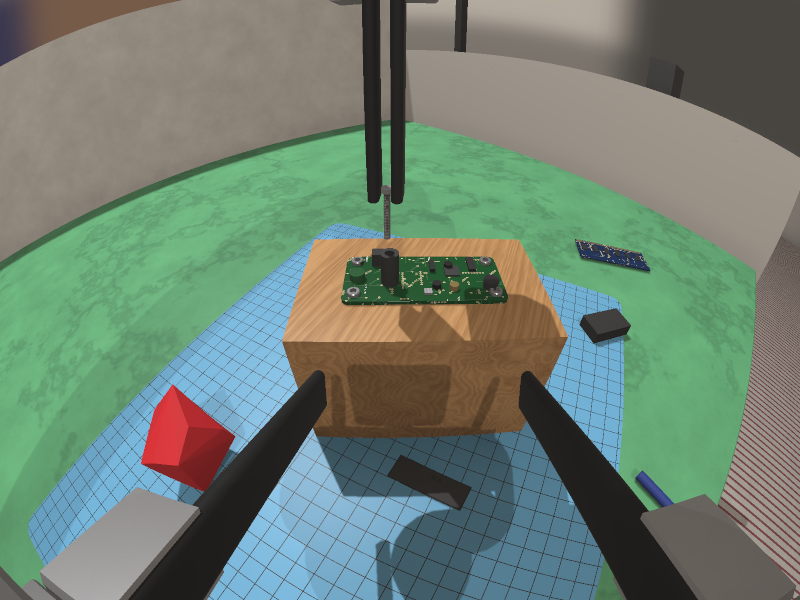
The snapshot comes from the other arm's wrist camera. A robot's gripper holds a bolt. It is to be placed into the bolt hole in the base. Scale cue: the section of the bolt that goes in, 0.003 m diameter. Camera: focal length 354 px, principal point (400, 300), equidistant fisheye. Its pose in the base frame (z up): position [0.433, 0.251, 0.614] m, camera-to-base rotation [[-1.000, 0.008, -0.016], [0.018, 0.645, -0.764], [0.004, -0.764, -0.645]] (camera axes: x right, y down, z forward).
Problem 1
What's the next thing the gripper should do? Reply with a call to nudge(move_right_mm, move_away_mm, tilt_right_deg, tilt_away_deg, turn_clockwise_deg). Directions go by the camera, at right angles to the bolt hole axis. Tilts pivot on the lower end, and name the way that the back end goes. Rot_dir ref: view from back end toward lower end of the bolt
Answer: nudge(0.9, -0.1, -1, 0, 0)

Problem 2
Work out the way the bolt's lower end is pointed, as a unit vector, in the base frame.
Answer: [0.01, 0.00, -1.00]

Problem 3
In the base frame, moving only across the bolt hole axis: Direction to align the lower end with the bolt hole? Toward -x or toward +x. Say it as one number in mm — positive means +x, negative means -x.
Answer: -1
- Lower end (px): (387, 238)
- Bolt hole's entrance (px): (389, 252)
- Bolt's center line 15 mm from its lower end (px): (387, 207)
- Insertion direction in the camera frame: [0.00, 0.76, 0.65]
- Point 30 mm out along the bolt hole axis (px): (388, 190)
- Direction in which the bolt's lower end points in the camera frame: [-0.02, 0.76, 0.65]

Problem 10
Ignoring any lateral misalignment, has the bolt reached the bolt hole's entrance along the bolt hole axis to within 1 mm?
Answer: No
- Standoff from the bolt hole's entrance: 8 mm
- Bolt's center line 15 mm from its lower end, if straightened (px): (386, 206)
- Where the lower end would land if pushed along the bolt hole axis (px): (387, 252)
